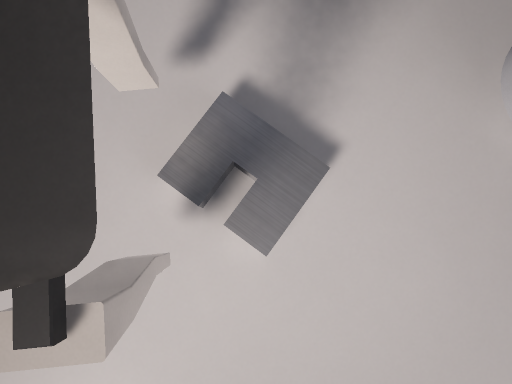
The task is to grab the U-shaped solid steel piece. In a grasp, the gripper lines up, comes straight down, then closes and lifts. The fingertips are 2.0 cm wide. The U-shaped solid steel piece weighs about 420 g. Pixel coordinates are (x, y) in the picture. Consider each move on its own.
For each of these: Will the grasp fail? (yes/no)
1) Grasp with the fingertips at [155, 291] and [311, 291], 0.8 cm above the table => yes
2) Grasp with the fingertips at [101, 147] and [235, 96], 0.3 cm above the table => yes
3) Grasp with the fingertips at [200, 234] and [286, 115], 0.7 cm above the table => no
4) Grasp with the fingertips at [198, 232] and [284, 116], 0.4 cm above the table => no
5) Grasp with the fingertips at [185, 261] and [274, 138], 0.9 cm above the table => yes
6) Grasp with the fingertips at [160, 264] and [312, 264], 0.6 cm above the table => yes
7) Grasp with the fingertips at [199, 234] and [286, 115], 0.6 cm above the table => no
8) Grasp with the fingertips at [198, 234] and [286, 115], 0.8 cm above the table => no
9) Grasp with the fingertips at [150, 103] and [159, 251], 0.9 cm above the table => yes
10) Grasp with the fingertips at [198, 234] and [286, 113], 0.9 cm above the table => no
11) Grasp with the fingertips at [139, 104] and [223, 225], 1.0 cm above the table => yes
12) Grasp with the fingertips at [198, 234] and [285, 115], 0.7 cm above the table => no
